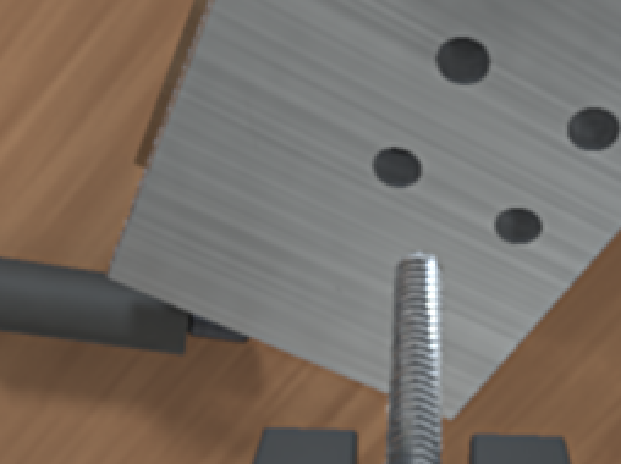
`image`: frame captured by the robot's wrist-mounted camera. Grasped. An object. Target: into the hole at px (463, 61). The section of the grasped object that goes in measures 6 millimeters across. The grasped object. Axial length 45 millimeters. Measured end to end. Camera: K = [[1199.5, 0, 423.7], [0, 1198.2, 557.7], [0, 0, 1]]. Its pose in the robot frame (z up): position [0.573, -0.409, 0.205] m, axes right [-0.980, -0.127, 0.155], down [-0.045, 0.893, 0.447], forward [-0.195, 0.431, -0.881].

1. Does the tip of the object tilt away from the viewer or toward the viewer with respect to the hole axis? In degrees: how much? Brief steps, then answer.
If it were straight, the object would be seen about 45° from end-on
It's seen about 40° from end-on
Its rear end leans 45 - 40 = 5° toward the viewer, so its tip points away from the viewer
Answer: Away, 5°
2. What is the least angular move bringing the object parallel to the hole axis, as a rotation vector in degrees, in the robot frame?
[-5, 5, -2]
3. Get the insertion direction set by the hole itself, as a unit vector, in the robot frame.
[-0.18, -0.54, -0.82]
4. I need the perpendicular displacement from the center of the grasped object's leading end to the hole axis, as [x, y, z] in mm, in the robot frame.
[-0.4, -9.1, 6.0]
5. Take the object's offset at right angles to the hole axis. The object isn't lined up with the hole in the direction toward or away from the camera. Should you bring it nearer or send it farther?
Nearer
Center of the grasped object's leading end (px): (418, 269)
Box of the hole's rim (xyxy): [435, 36, 490, 85]
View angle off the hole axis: 35°
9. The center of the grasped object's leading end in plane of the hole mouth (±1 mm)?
No
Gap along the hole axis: 25.3 mm
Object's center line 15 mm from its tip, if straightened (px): (403, 364)
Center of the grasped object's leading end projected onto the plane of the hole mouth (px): (442, 132)
